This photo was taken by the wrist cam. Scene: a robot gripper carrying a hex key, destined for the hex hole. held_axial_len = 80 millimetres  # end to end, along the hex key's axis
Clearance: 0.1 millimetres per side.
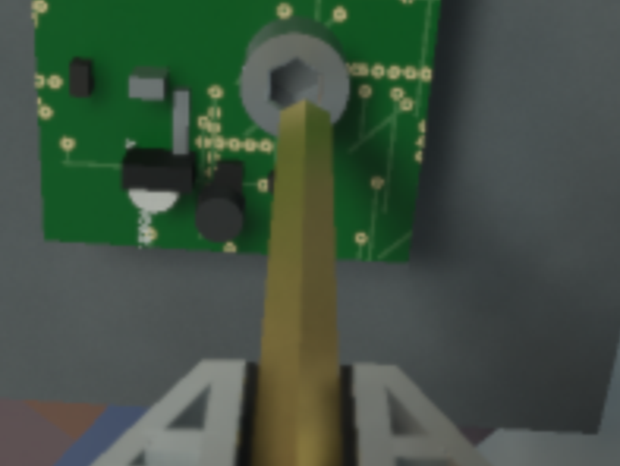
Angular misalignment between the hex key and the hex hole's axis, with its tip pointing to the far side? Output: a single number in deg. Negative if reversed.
-3
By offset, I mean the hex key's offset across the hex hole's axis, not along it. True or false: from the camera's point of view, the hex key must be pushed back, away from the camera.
False
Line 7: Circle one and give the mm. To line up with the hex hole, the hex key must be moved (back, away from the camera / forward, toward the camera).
Forward, toward the camera, 1.5 mm
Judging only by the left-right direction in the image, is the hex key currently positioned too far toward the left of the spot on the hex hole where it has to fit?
No
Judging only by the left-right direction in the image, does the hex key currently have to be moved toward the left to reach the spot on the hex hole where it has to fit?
Yes
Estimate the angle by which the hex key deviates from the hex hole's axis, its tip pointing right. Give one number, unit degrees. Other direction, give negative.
0
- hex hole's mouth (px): [294, 87]
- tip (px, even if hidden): [305, 125]
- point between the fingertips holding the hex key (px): [298, 389]
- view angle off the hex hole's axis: 17 degrees
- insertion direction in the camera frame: [0.02, -0.45, 0.89]
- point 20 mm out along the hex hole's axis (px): [292, 135]
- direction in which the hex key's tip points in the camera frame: [0.02, -0.50, 0.87]
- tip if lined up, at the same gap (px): [293, 113]
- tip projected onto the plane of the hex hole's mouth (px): [305, 98]
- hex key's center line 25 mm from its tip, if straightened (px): [304, 199]
